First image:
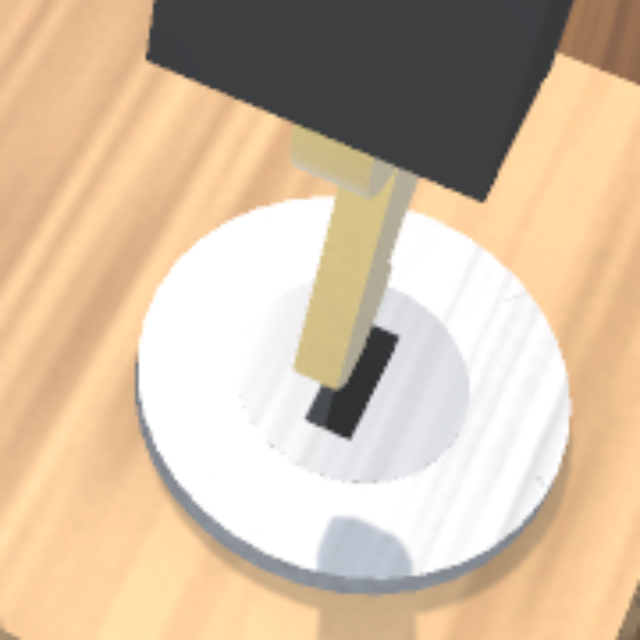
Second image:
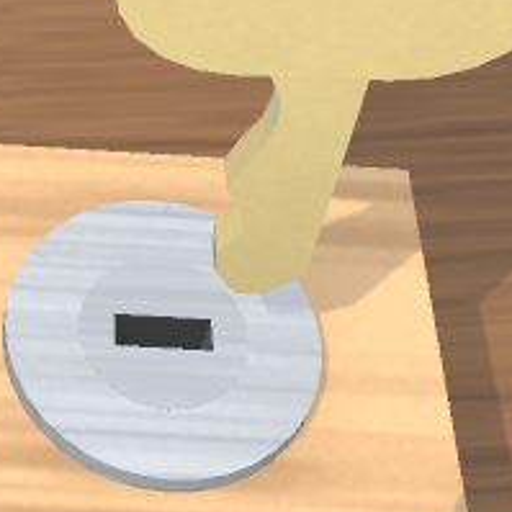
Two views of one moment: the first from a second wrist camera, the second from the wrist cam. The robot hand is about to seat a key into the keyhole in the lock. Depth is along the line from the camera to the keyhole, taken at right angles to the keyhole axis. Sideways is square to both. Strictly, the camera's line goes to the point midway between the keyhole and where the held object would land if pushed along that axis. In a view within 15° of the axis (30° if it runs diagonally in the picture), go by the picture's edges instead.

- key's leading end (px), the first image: (332, 358)
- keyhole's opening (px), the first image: (352, 378)
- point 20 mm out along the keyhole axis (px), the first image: (408, 186)
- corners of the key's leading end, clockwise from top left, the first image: (319, 334), (361, 353), (345, 383), (303, 364)
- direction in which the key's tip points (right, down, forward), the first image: [-0.01, 0.64, 0.77]
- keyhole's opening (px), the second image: (163, 332)
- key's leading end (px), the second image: (247, 279)
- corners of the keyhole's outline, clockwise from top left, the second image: (113, 313), (210, 319), (213, 351), (115, 345)
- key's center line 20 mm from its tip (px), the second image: (293, 117)
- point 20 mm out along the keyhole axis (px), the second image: (210, 184)
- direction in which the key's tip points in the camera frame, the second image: [-0.01, 0.64, 0.77]
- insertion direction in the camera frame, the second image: [-0.06, 0.65, 0.76]
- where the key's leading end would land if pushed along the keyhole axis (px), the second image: (224, 342)
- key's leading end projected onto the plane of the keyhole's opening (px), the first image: (310, 438)
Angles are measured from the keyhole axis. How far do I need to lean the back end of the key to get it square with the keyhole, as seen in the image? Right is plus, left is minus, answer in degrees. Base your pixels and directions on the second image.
2°
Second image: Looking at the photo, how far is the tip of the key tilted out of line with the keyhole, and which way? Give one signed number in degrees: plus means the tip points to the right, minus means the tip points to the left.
2°
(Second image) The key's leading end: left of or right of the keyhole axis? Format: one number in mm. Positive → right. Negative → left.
4.6
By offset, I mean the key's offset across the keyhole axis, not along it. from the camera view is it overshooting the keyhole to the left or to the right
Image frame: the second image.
to the right
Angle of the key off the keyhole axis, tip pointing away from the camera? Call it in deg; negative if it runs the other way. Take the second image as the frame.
1
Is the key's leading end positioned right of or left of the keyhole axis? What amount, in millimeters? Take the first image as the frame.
left, 1.3 mm
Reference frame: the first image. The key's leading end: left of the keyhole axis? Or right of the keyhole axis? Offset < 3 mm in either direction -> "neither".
neither
